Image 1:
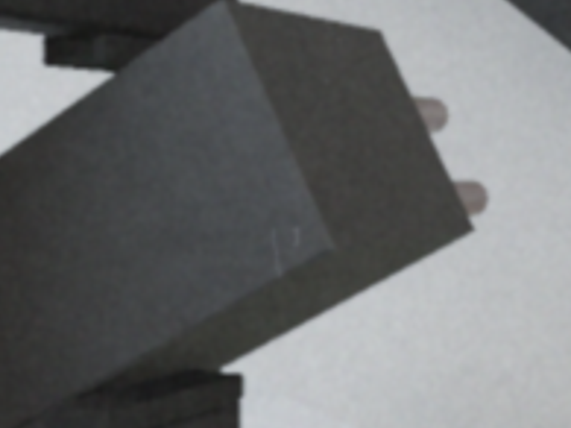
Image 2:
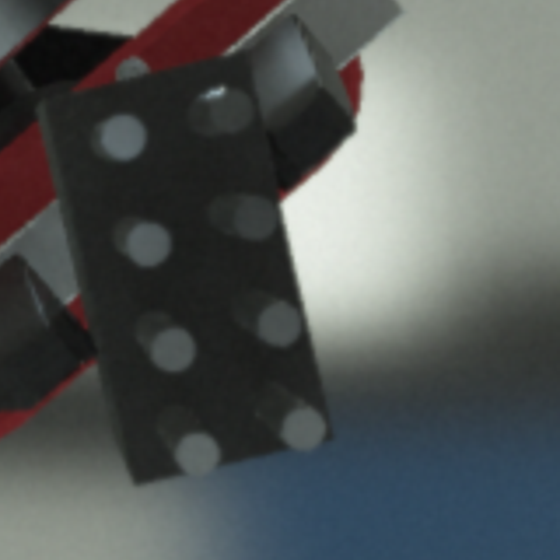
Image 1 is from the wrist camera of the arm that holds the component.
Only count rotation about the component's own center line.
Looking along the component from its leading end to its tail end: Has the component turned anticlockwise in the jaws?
no
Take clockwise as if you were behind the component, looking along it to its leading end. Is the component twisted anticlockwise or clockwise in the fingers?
anticlockwise
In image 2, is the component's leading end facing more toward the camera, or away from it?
toward
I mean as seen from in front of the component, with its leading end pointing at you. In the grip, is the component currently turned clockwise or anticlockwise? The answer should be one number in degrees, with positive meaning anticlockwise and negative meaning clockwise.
-27
